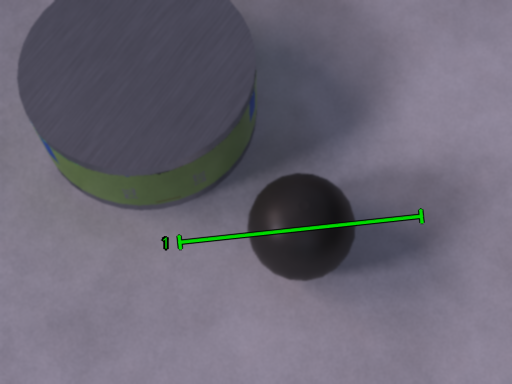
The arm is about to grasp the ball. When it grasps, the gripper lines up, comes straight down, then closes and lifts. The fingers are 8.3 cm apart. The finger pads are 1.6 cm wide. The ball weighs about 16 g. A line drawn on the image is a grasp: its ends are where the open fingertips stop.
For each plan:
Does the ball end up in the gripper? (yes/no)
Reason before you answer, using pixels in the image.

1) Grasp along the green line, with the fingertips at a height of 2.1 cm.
Open fingertips: [179, 242] and [421, 216]
Way in: clear.
The fingers overlap it by 1.6 cm from their tips.
Width at the pads: 3.5 cm
Once gripped, the pads press on it about 10° from head-on.
Weight: about 16 g
Center of mass: [301, 226], 0.2 cm horizontally from the middle of where it's gripped
The pads can hold that.
Answer: yes
